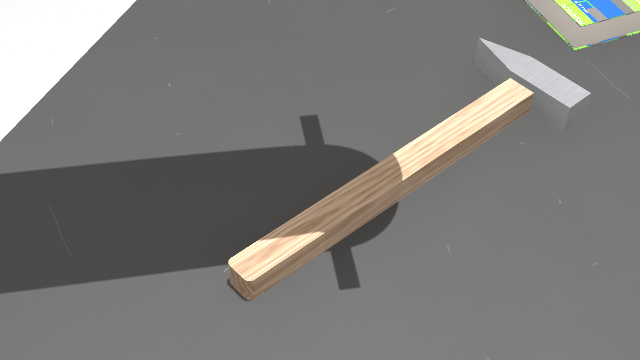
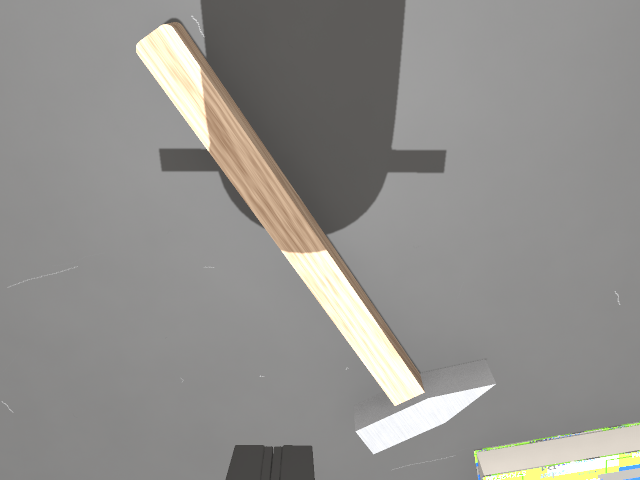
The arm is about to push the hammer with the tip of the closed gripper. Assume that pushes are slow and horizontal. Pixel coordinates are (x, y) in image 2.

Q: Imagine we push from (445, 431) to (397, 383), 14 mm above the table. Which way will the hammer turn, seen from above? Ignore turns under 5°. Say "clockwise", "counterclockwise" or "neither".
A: neither
